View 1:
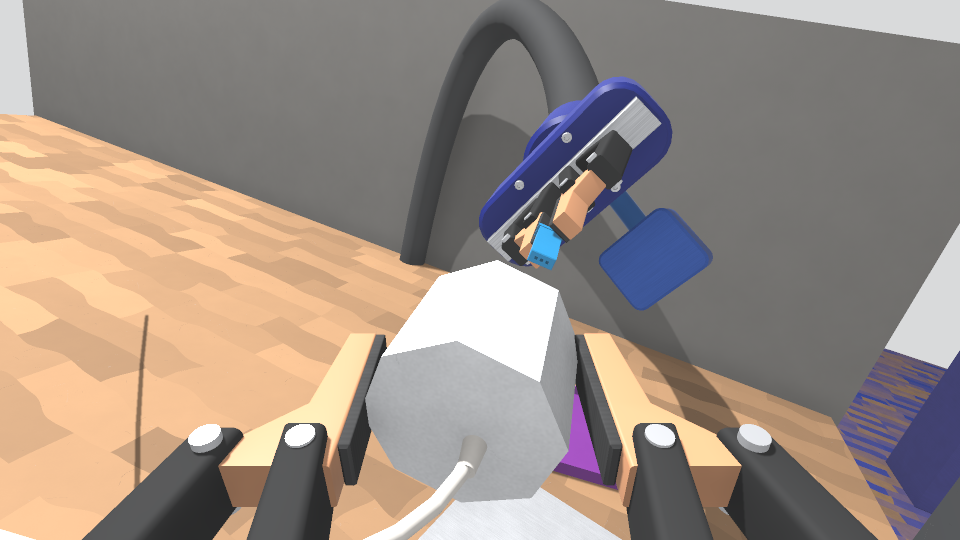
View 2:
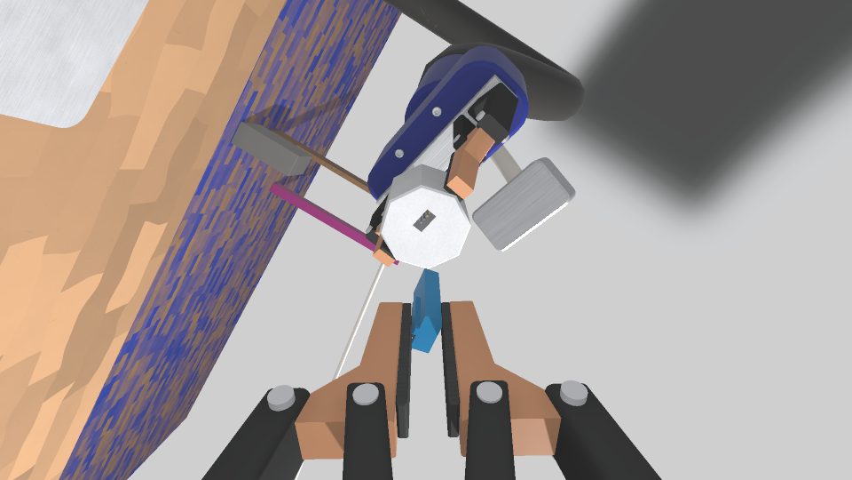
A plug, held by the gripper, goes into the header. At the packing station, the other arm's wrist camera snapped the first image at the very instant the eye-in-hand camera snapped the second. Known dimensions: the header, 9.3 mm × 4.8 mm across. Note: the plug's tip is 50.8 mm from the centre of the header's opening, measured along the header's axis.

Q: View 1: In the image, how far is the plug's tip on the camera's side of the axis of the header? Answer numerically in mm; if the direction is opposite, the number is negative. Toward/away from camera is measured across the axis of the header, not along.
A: -1
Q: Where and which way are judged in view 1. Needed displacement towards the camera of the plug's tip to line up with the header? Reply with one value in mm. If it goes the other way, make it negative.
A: 1
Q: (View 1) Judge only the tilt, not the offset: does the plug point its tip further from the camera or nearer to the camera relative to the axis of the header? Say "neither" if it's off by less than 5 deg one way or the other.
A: neither
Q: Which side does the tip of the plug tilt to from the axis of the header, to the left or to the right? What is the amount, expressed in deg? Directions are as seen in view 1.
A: 0 deg
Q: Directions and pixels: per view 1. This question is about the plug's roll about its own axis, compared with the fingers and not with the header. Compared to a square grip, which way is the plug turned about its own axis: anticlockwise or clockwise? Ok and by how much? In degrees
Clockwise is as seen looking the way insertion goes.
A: clockwise, 22 deg
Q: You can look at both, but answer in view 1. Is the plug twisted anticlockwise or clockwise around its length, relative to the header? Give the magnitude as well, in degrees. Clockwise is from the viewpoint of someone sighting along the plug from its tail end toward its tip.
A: anticlockwise, 19 deg
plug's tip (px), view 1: (541, 260)
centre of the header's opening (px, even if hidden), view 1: (508, 343)
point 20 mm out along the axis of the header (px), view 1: (522, 302)
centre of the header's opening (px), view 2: (424, 220)
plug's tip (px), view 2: (426, 281)
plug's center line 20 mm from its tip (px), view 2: (426, 323)
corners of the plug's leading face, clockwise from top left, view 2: (424, 267), (438, 272), (427, 296), (413, 291)
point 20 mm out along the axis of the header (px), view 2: (424, 242)
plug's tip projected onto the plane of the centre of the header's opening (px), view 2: (424, 216)
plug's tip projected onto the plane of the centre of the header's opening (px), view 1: (514, 347)
